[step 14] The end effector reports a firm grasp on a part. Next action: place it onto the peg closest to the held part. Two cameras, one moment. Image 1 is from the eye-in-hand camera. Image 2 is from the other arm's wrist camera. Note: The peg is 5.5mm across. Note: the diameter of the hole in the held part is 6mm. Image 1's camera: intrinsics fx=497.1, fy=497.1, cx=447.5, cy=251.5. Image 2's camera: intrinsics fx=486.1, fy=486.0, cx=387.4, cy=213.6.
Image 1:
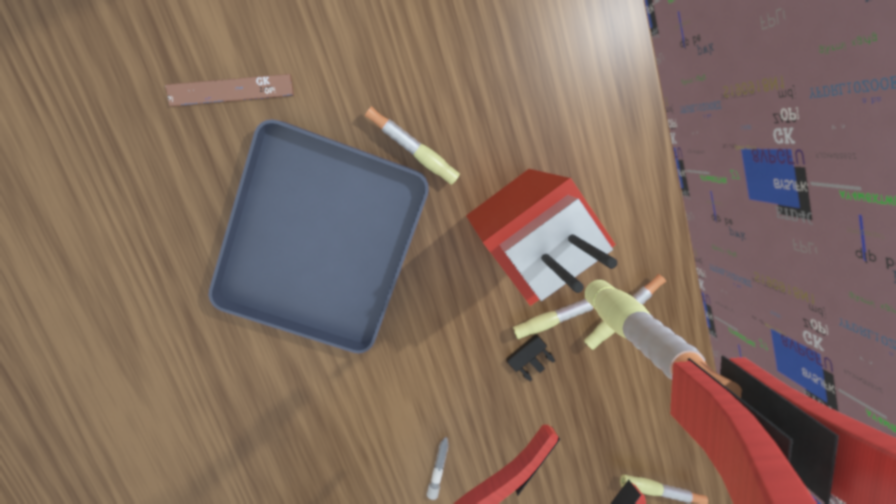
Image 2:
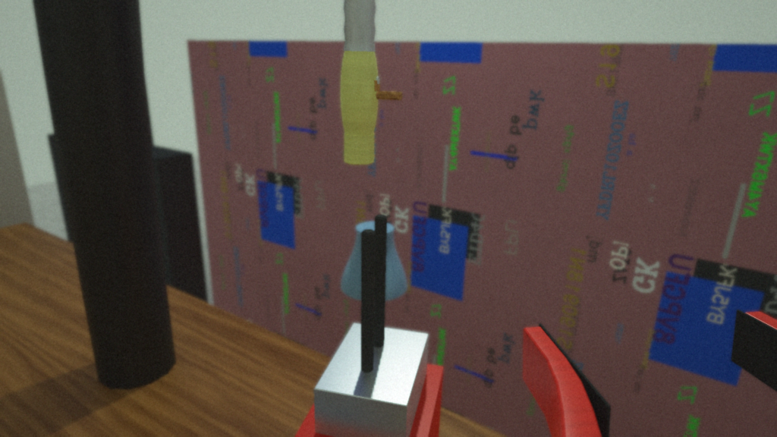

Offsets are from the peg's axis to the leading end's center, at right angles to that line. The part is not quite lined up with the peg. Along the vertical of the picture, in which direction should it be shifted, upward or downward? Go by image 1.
Downward
